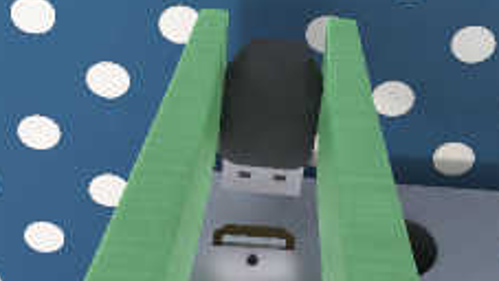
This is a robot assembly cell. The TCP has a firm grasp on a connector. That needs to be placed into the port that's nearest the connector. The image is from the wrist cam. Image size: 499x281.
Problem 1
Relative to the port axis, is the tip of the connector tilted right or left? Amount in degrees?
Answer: 2° left

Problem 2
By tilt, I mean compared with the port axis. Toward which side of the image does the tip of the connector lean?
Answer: Left
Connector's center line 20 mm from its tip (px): [271, 99]

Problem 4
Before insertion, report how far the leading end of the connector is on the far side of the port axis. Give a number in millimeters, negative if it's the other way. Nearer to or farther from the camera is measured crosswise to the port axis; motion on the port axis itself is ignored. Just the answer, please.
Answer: 5
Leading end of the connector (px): [260, 183]

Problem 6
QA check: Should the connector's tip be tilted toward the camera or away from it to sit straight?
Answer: The tip should be tilted 5° toward the camera.

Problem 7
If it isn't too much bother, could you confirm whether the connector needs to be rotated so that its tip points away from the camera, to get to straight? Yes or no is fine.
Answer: No
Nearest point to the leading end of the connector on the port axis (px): [257, 204]
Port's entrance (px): [254, 236]
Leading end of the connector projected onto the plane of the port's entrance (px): [258, 214]
